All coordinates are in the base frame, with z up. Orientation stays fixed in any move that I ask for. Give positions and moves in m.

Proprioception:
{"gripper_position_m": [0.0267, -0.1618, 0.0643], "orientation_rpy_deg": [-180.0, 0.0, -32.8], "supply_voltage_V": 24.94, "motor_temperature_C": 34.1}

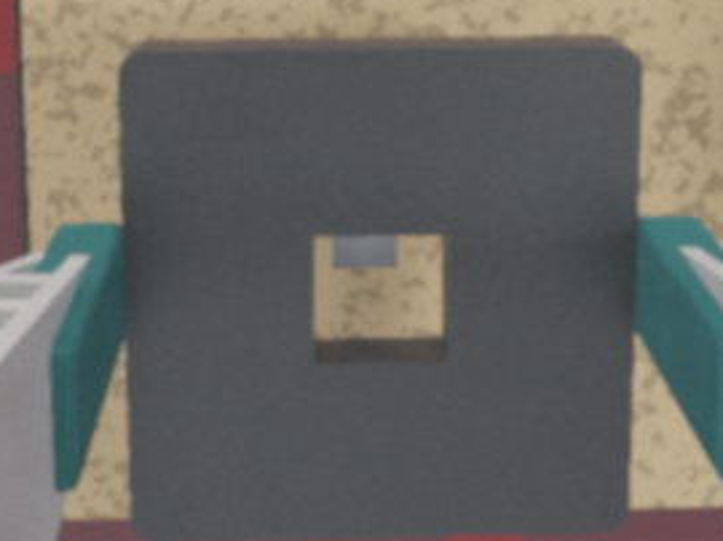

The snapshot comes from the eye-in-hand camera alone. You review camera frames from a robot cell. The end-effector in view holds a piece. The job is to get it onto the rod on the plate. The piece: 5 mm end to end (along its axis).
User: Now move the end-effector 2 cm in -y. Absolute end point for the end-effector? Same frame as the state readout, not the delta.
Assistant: [0.0267, -0.1818, 0.0643]
